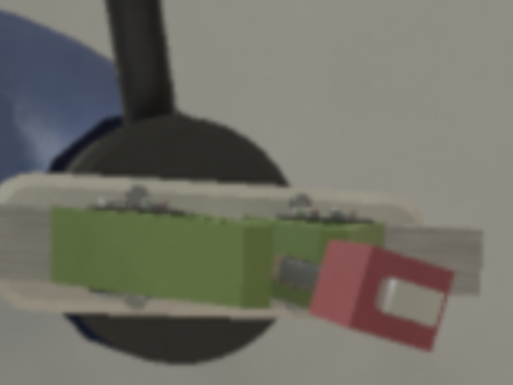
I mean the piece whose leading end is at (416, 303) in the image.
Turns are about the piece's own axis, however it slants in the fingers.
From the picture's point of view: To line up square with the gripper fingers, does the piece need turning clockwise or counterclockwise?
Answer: counterclockwise

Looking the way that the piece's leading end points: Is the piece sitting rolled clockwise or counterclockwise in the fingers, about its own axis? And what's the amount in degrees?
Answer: 15° counterclockwise

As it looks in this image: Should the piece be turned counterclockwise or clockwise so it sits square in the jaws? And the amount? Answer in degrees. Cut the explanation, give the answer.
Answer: 15° counterclockwise

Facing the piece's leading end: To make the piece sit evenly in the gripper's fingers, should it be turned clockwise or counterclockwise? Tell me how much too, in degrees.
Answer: 15° counterclockwise
